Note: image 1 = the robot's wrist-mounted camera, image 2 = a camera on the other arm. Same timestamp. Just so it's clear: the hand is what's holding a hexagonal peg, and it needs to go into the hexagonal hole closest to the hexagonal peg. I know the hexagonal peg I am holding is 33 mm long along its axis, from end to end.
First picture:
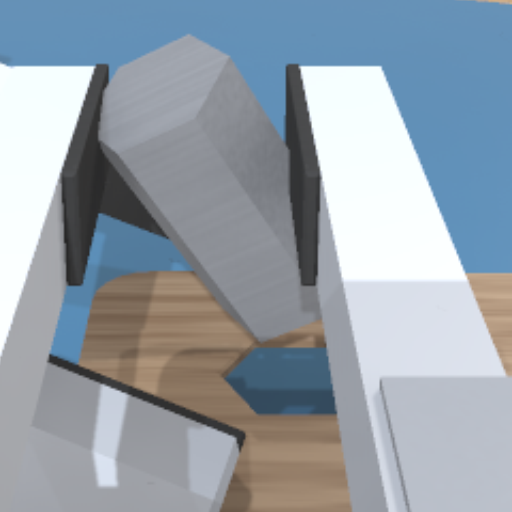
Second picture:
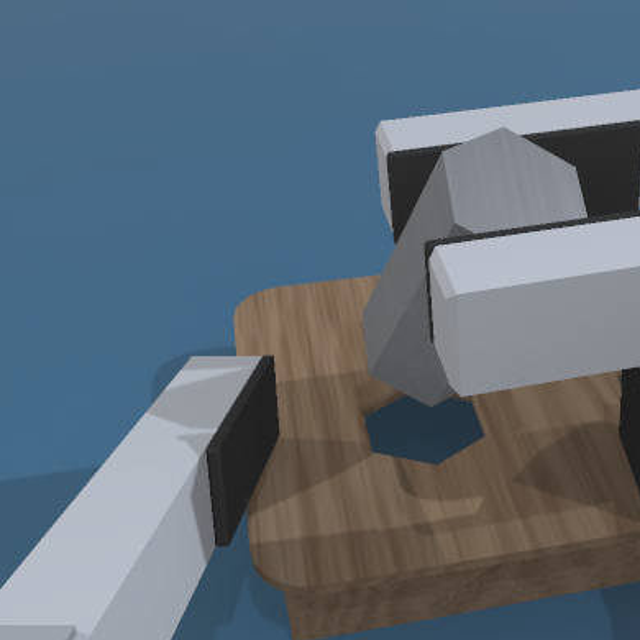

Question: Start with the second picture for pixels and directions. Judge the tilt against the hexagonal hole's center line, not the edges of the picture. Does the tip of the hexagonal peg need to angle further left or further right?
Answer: Further right

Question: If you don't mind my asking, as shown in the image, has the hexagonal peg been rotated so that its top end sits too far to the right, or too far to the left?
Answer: Its top end sits 19° too far to the right.

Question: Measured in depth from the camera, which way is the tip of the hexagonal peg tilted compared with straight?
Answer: Away from the camera

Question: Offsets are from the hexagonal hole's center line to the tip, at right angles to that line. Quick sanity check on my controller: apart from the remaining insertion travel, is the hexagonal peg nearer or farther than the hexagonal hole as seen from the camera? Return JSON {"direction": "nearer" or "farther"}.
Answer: {"direction": "nearer"}

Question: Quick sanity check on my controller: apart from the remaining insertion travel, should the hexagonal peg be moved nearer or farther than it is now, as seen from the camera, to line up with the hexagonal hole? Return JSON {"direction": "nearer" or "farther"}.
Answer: {"direction": "farther"}

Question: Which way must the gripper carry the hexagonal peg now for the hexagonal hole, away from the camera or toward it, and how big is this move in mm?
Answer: Away from the camera, 1.0 mm.
